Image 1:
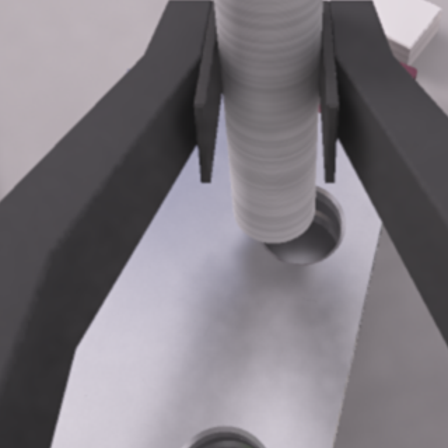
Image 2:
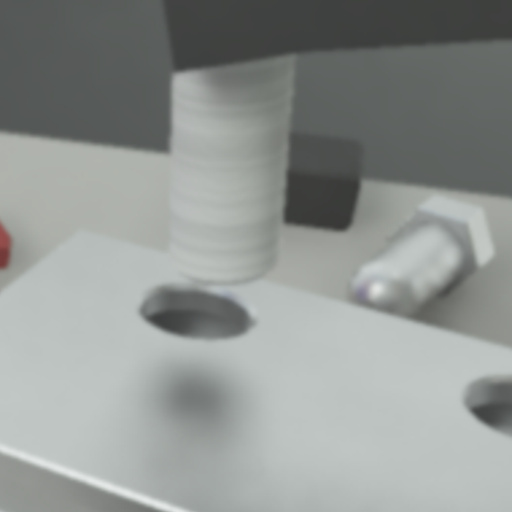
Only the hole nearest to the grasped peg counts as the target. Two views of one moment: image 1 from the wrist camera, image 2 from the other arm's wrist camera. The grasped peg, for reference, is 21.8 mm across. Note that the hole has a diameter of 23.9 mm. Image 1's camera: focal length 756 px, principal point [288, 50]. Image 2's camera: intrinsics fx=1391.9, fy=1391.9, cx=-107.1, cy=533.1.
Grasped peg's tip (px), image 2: [223, 267]
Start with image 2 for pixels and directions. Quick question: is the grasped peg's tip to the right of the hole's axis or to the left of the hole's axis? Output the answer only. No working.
Right
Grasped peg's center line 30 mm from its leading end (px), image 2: [230, 121]
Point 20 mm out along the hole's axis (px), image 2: [211, 223]
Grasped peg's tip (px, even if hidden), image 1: [274, 211]
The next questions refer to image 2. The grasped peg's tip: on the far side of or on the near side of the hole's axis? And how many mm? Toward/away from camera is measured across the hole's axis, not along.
Near side, 7 mm
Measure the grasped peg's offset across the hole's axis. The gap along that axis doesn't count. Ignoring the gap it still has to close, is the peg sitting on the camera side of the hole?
Yes
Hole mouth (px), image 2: [196, 310]
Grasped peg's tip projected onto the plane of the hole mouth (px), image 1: [274, 235]
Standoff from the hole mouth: 14 mm
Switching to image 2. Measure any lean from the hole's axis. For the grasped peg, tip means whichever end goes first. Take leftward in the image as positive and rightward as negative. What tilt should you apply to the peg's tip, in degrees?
7°
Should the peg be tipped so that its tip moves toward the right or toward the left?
Its tip should move toward the left.
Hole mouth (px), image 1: [300, 222]
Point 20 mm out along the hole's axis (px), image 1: [301, 188]
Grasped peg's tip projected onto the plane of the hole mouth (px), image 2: [211, 329]
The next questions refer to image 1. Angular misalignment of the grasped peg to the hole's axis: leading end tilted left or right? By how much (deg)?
0 degrees
